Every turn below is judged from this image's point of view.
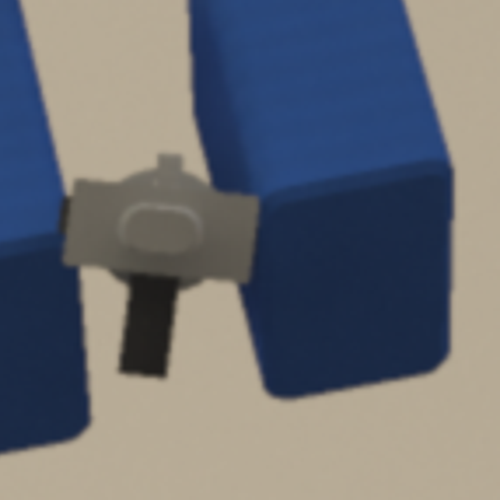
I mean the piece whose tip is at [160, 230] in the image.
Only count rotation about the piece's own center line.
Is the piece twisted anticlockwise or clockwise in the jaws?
Clockwise
